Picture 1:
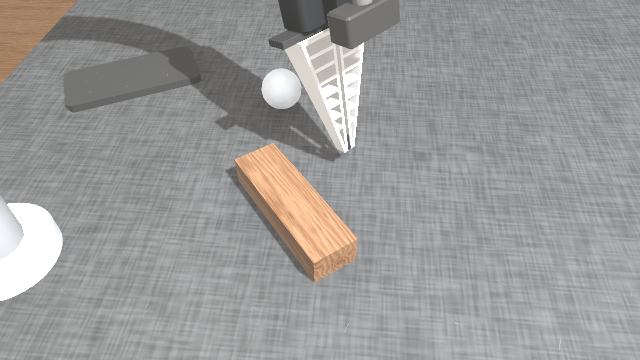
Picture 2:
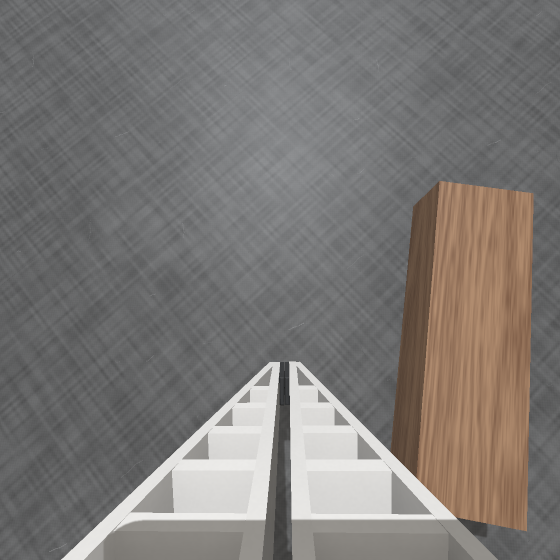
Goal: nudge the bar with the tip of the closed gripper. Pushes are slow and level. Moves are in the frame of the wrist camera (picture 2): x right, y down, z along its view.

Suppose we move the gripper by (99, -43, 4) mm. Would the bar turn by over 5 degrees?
Yes
